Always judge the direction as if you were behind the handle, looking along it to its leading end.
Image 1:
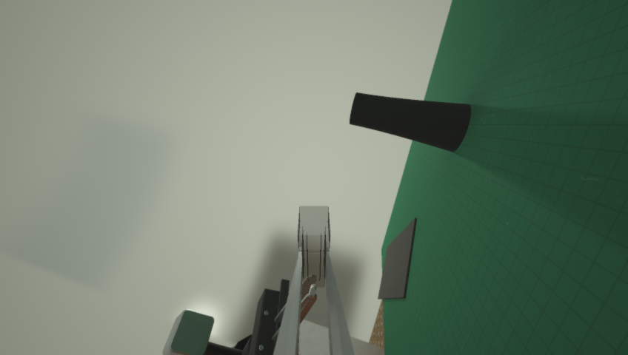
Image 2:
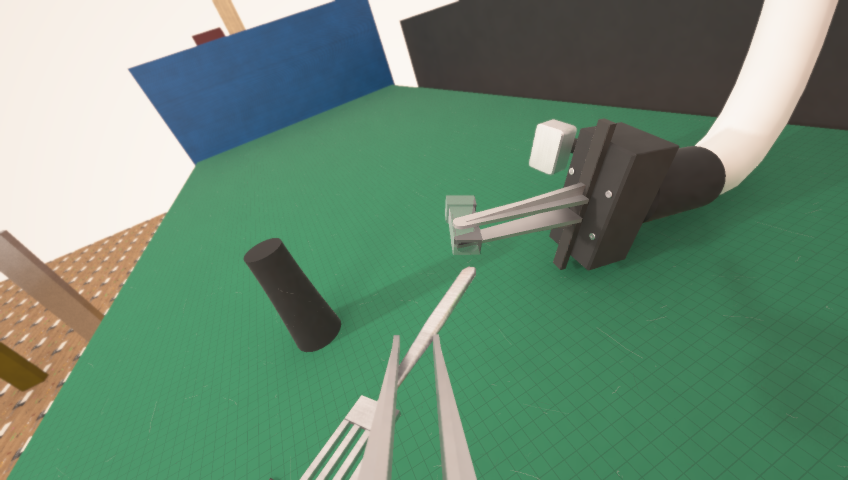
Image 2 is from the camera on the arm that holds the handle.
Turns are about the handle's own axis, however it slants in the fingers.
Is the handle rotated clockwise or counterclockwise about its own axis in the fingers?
Counterclockwise
